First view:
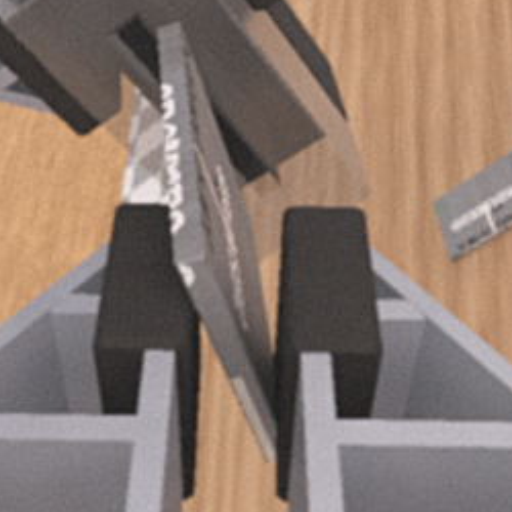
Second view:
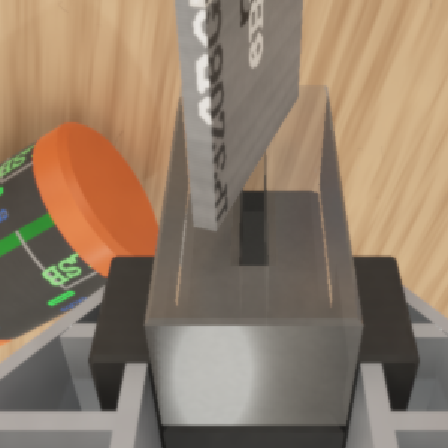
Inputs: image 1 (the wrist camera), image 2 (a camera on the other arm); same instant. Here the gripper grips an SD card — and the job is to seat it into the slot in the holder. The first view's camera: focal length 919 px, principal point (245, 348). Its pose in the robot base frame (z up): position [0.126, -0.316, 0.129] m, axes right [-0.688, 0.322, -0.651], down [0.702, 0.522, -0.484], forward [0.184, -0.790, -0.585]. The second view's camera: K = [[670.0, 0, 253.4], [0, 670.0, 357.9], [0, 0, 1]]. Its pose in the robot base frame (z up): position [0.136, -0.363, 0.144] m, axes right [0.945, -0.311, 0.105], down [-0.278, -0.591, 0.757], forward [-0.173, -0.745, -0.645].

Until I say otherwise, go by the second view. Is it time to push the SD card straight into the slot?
Not yet. Roll the SD card 19° anticlockwise, as seen from its rear end. Then slide it straight in.
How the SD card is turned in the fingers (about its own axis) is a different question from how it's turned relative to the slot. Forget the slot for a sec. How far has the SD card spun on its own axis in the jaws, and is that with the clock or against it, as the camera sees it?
17 degrees against the clock
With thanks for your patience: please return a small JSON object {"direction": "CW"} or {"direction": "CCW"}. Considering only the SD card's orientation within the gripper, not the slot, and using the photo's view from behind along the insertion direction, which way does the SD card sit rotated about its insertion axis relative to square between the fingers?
{"direction": "CCW"}
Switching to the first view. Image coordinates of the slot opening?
(205, 119)
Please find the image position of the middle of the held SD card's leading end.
(208, 132)
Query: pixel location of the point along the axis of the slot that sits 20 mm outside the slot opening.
(221, 249)
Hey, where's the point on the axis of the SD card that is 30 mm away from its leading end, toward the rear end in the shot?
(237, 354)
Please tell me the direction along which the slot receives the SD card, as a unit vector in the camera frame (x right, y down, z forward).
[-0.10, -0.72, 0.68]
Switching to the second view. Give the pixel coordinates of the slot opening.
(253, 178)
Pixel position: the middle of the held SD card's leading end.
(251, 156)
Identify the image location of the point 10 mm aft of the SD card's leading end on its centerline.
(251, 50)
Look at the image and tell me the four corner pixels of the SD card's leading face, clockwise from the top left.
(279, 96), (298, 99), (216, 233), (193, 228)
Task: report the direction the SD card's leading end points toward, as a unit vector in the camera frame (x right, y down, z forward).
[0.00, 0.66, 0.75]
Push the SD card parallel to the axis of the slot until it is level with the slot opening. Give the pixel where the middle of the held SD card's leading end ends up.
(251, 179)
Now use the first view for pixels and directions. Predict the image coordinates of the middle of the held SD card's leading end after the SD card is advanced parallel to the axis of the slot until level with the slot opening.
(206, 118)
